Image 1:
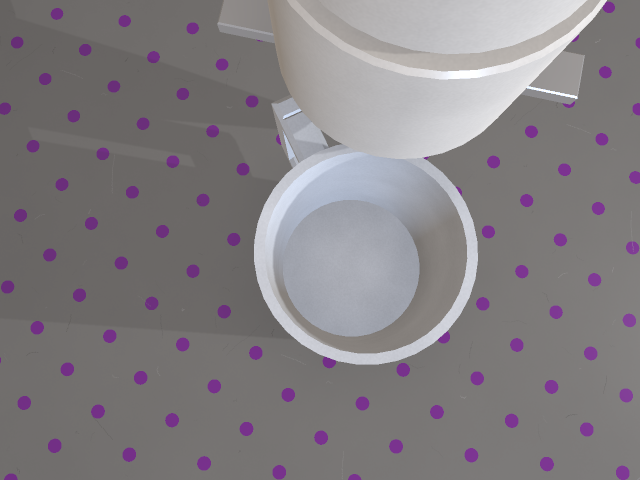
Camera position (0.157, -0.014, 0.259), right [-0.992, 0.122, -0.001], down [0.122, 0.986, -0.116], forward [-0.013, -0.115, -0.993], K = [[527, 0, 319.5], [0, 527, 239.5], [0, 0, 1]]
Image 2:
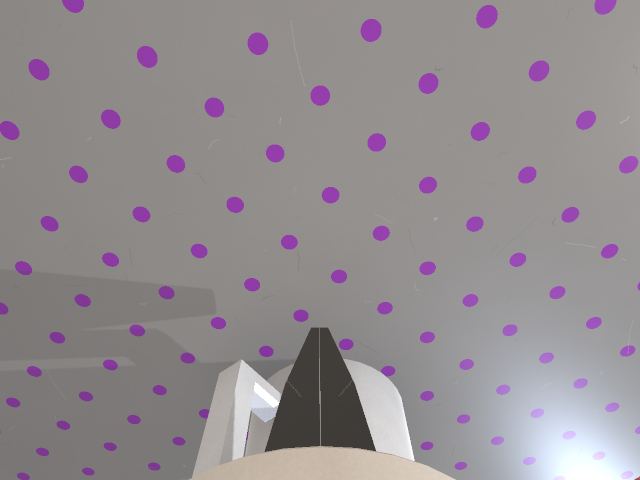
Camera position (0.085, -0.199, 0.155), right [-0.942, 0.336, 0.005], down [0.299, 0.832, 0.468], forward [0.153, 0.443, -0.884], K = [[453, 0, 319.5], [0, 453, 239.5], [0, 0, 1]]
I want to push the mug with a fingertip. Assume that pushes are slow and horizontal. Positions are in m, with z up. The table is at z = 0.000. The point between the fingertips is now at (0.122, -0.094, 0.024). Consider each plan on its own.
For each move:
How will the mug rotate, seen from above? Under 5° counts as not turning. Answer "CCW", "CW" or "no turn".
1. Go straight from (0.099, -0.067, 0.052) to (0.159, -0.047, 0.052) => CCW
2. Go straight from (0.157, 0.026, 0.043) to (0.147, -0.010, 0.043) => no turn
